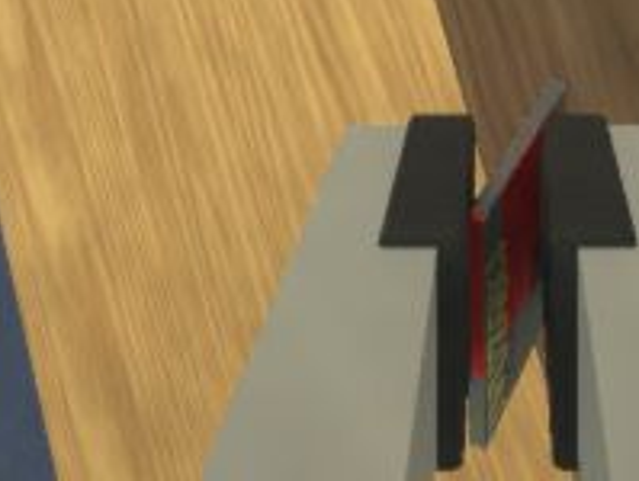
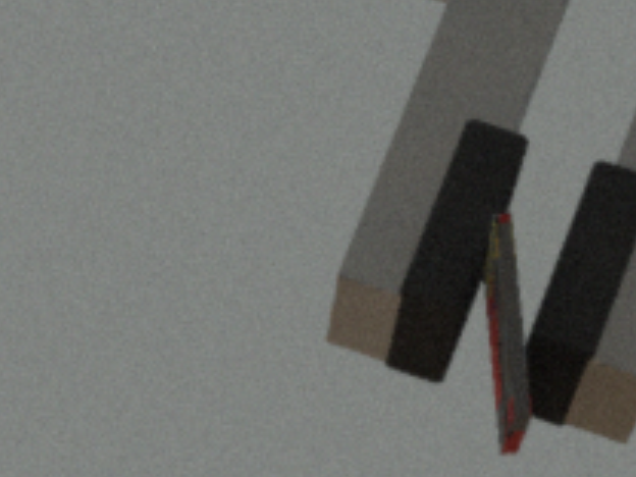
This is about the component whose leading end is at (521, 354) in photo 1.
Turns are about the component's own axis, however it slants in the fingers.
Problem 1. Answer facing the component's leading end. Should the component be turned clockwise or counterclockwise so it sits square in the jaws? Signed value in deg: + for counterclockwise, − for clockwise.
-25

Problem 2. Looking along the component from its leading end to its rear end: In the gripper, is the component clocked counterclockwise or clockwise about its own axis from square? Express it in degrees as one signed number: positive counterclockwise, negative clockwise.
25

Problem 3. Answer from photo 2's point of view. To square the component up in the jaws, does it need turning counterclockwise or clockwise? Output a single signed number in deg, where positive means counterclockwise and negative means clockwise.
-25
